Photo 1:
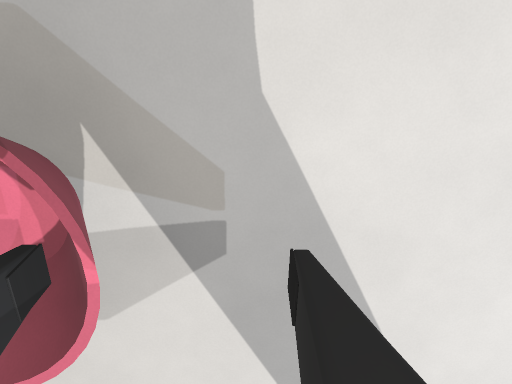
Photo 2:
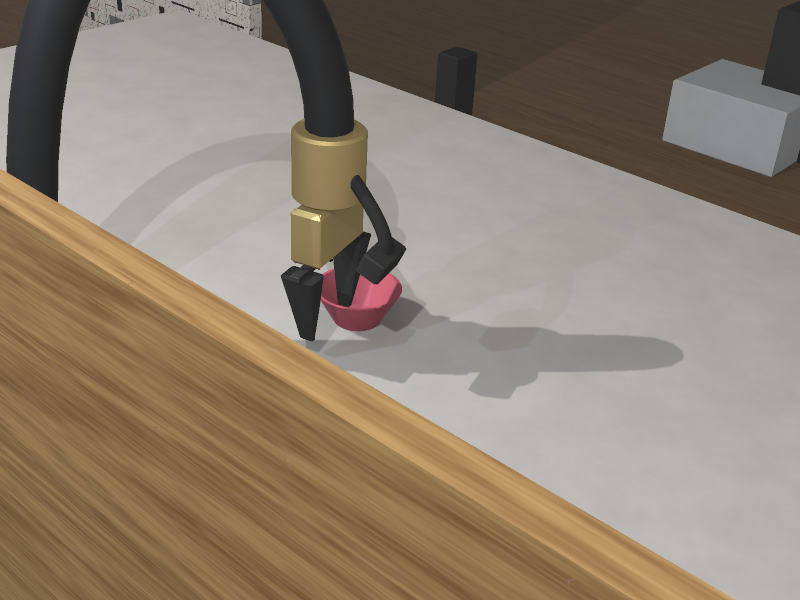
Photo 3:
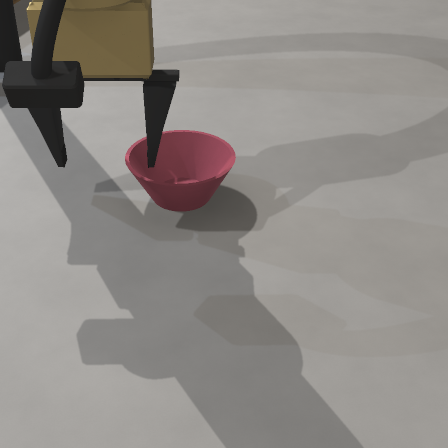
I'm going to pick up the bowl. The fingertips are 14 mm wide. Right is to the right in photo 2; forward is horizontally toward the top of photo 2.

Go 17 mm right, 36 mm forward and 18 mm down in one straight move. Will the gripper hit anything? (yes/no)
no
